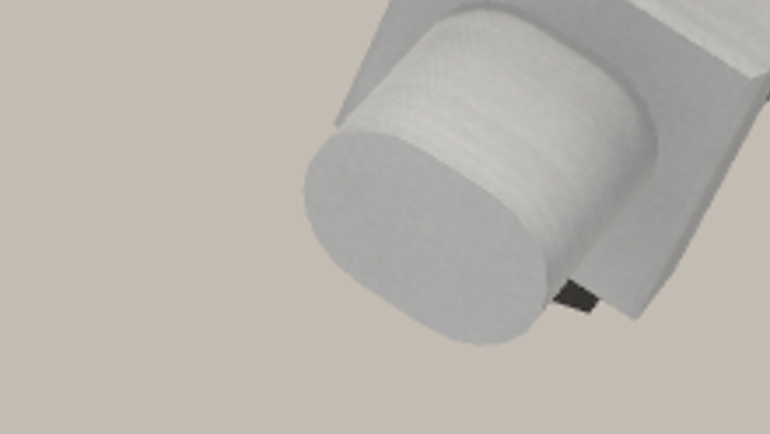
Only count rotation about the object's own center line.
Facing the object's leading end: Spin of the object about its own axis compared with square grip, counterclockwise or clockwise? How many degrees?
clockwise, 16.1°
